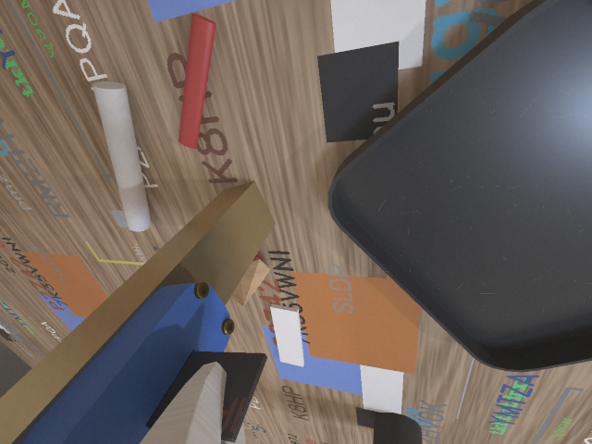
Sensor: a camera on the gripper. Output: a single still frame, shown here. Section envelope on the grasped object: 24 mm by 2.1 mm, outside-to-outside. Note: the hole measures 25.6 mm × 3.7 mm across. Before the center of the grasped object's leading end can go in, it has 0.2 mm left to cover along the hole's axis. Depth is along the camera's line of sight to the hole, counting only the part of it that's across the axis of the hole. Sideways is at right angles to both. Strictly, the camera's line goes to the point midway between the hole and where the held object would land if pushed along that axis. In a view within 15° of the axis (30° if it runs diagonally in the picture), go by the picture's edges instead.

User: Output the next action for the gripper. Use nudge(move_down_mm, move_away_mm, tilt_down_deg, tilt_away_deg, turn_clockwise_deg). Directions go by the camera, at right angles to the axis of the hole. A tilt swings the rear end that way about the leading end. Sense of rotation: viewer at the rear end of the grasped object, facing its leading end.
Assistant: nudge(0.3, 0.3, 0, 0, 0)
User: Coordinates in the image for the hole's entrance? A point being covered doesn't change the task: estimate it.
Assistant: (175, 386)
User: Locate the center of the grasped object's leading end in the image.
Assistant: (175, 385)
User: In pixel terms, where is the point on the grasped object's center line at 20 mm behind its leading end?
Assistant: (220, 389)
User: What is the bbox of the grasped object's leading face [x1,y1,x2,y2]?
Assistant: [148, 351, 196, 426]
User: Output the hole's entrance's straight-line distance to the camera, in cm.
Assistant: 11.8 cm
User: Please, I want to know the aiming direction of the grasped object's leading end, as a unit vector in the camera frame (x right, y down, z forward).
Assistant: [-0.89, 0.18, 0.43]
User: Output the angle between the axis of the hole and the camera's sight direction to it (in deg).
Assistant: 43
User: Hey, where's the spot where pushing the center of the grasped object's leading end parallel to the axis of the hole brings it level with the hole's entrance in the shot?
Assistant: (174, 385)
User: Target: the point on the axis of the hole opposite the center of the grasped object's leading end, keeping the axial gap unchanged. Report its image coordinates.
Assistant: (175, 386)
